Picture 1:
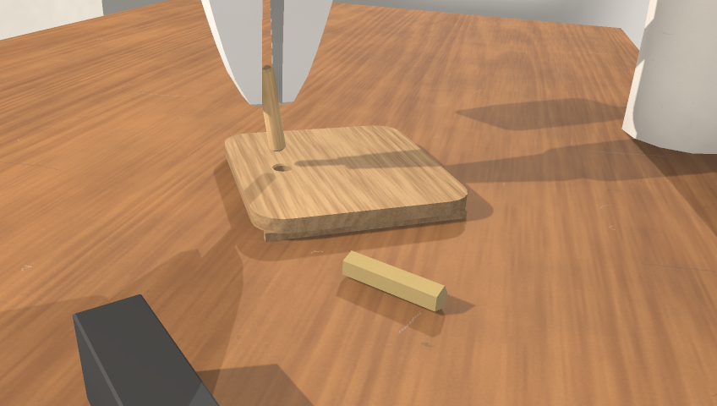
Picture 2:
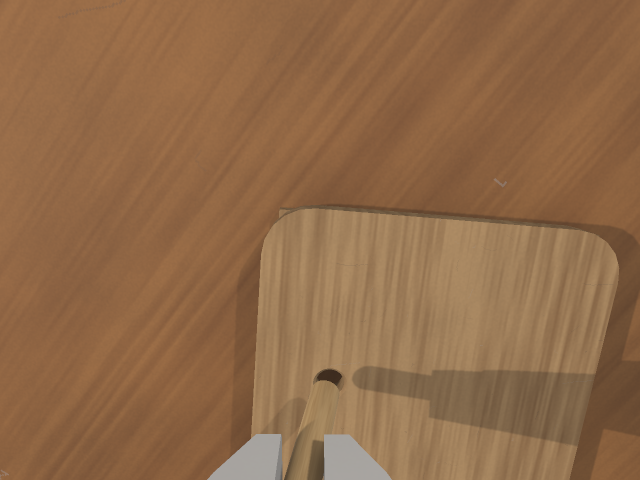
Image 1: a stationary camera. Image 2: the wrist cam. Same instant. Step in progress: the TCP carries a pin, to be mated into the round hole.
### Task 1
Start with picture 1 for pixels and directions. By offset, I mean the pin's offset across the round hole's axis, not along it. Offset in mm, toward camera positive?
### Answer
-2.6 mm
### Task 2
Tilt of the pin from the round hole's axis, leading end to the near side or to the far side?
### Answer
Far side
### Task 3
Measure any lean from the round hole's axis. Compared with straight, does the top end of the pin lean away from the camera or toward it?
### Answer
toward
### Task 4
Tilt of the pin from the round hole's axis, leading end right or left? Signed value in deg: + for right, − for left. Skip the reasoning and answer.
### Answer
8
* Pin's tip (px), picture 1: [277, 148]
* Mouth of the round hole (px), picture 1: [282, 167]
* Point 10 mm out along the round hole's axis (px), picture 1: [282, 146]
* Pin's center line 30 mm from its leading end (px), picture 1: [267, 87]
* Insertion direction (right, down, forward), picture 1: [-0.05, 0.90, 0.43]
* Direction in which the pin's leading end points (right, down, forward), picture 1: [0.07, 0.83, 0.55]
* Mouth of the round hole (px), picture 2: [330, 384]
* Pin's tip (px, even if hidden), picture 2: [325, 390]
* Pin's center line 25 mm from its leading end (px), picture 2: [306, 465]
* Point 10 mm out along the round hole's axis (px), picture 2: [330, 405]
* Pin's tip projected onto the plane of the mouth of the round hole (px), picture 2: [325, 373]
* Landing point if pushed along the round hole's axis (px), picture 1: [278, 165]
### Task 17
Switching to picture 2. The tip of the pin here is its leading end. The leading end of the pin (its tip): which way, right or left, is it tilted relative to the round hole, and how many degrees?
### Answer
Right, 10°
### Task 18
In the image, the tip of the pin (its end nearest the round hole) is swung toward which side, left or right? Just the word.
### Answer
right
